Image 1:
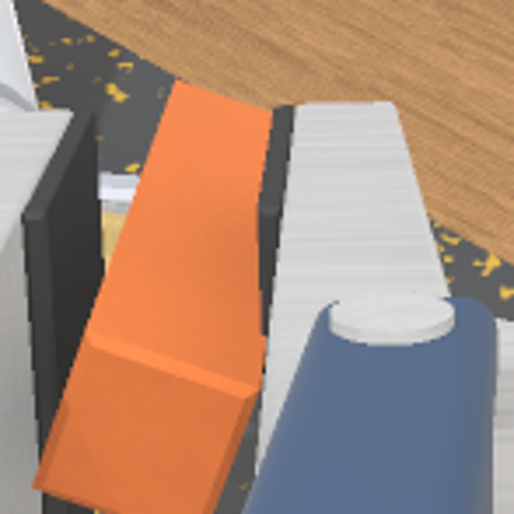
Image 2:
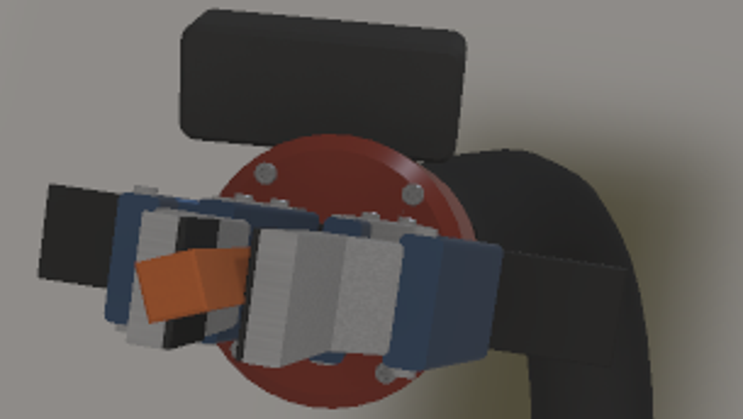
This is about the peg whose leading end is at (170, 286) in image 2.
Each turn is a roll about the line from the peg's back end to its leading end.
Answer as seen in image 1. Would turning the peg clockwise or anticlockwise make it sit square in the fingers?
anticlockwise
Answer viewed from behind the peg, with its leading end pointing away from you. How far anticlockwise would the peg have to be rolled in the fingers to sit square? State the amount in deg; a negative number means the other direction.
+21
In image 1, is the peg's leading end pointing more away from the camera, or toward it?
away
